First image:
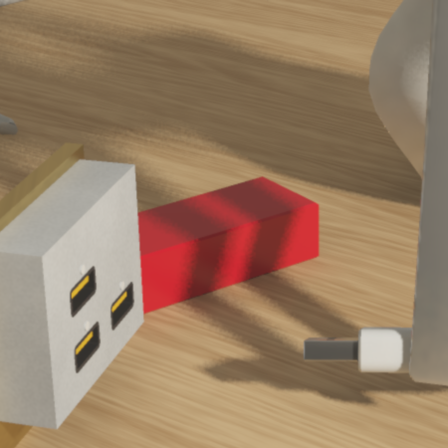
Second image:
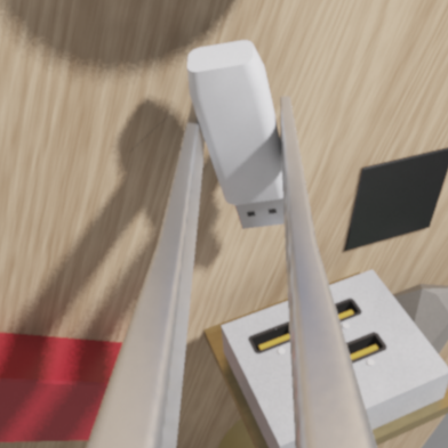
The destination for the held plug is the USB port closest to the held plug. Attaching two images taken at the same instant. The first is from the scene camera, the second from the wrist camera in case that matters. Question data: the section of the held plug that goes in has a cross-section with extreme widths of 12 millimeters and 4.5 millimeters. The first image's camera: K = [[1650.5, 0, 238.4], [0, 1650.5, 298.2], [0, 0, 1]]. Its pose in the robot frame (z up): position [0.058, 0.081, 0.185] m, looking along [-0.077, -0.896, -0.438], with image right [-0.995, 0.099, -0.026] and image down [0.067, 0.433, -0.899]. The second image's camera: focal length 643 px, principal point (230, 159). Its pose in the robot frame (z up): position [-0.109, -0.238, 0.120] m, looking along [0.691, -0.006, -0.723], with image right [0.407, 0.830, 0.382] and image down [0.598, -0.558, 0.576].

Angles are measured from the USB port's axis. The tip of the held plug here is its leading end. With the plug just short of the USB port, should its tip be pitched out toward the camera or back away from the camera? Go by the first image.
Back away from the camera
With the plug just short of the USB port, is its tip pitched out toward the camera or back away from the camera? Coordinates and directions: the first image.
Out toward the camera
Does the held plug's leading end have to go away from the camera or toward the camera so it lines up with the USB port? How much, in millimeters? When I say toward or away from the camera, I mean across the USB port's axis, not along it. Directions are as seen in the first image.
toward, 2 mm
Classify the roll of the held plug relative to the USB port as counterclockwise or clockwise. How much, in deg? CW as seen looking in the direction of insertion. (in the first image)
clockwise, 24.1°
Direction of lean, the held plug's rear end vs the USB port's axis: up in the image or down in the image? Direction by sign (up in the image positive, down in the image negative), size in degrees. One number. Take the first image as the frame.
+6.4
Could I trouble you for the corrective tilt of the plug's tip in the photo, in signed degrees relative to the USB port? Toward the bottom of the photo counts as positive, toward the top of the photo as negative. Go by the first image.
-6.4°
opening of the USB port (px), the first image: (122, 305)
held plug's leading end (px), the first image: (305, 348)
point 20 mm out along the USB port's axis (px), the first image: (205, 315)
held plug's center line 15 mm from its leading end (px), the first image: (373, 349)
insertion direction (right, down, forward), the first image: [-0.95, -0.11, 0.28]
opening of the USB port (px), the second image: (273, 337)
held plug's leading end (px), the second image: (265, 219)
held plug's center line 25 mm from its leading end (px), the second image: (246, 150)
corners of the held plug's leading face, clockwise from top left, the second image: (242, 215), (288, 210), (289, 224), (242, 229)
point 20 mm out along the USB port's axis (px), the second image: (273, 293)
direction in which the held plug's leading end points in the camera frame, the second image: [0.21, 0.69, 0.69]
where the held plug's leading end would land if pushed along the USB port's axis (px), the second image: (267, 323)
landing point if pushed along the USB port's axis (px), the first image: (123, 326)
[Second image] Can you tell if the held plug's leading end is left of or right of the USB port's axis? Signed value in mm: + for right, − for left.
-2
